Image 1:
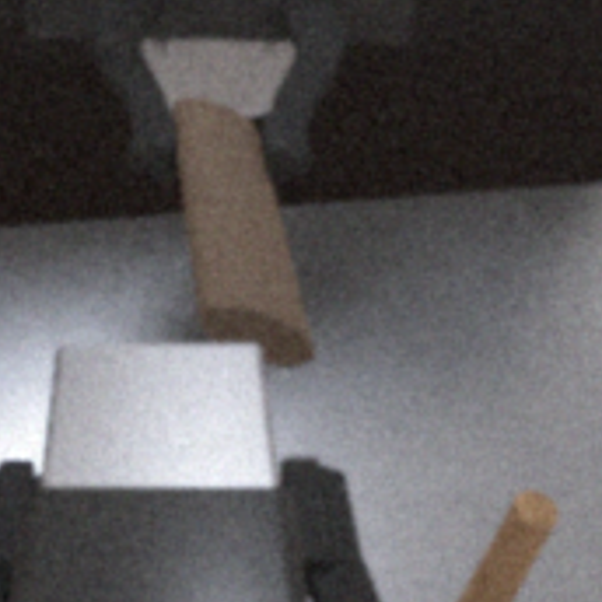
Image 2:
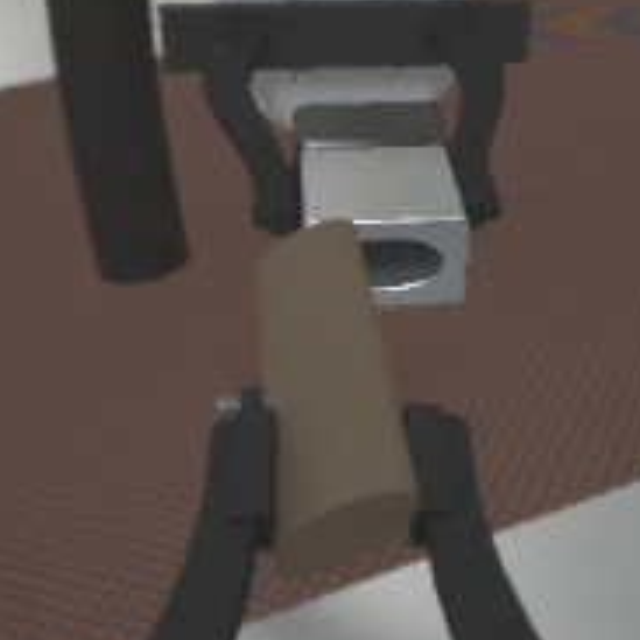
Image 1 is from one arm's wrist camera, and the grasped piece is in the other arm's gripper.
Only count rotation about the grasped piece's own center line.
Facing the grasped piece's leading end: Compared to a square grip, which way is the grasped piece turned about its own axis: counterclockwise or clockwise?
Clockwise
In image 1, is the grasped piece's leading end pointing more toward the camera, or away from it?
Toward
